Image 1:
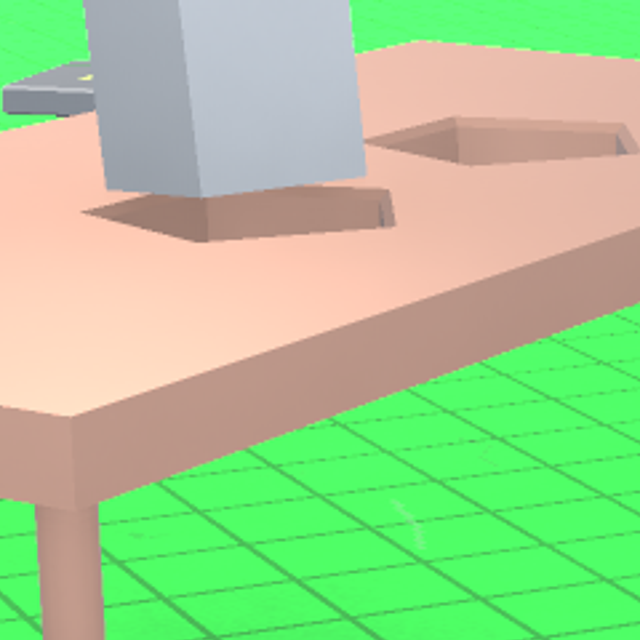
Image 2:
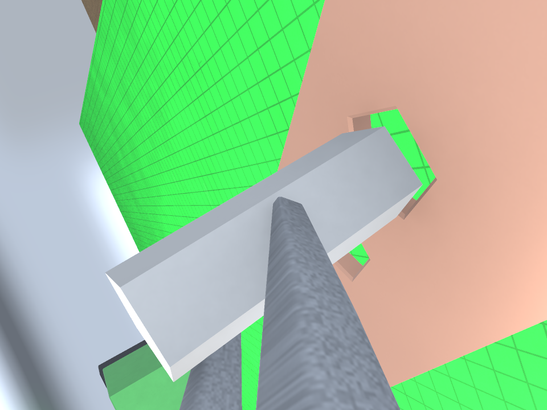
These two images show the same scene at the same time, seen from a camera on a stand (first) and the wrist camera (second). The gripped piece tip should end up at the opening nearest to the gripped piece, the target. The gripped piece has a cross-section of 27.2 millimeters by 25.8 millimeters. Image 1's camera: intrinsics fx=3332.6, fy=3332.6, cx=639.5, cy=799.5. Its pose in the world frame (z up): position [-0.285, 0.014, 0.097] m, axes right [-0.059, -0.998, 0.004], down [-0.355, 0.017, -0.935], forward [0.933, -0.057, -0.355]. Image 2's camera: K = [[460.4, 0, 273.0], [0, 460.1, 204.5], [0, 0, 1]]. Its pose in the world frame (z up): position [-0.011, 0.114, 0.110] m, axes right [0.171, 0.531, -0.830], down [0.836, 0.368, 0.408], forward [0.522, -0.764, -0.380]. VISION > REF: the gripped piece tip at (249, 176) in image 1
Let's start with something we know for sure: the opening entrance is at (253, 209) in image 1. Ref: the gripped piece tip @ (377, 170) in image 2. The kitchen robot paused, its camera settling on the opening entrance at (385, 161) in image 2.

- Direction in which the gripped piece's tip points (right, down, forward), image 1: [0.08, 0.95, 0.30]
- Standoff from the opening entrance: 3 mm
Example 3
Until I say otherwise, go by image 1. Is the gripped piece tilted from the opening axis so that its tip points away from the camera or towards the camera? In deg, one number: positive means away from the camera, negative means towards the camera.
-4
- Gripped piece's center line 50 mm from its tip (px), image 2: (222, 272)
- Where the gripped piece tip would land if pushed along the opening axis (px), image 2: (386, 165)
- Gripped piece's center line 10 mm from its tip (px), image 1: (238, 75)
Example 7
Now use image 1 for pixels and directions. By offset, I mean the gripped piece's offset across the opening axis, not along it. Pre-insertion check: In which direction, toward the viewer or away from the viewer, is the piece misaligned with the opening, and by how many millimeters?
Away from the viewer, 1 mm
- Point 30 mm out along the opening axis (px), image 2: (293, 207)
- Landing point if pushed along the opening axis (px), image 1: (251, 207)
